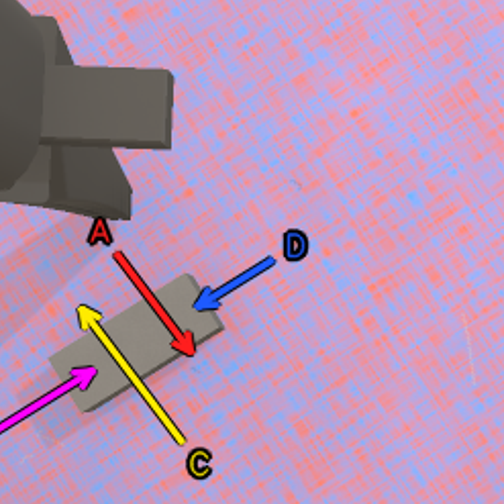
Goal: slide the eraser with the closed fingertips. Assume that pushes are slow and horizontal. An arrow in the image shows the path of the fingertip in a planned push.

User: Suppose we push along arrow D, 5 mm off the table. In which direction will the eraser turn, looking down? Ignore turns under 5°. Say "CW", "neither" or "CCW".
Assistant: neither
